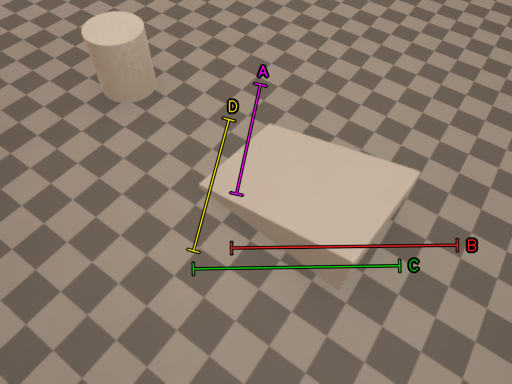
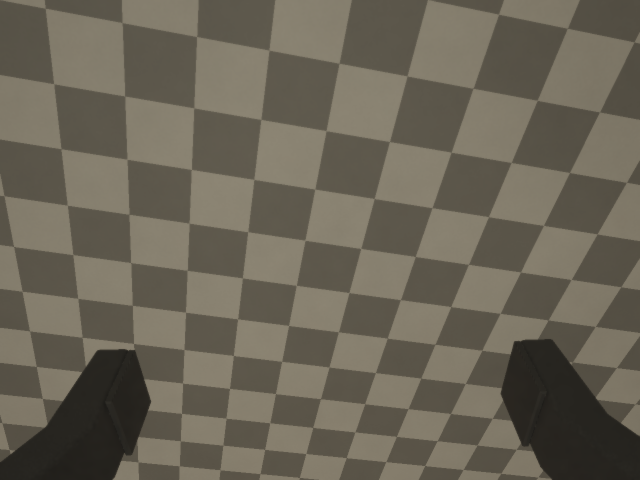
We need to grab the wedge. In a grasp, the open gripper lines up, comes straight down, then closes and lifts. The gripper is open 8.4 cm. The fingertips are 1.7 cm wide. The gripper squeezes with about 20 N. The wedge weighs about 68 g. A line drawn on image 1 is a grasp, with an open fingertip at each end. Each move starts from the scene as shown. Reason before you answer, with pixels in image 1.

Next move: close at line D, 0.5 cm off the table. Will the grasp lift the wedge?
Open fingertips: [193, 250] and [229, 119]
Way in: clear.
The fingers overlap it by 0.3 cm from their tips.
They meet a corner or a slope.
That's too steep for friction to hold.
Answer: No.

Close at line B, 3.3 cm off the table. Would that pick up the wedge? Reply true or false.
Open fingertips: [231, 248] and [457, 245]
Way in: clear.
Between the pads: nothing. They close 0.6 cm short of it.
Answer: false
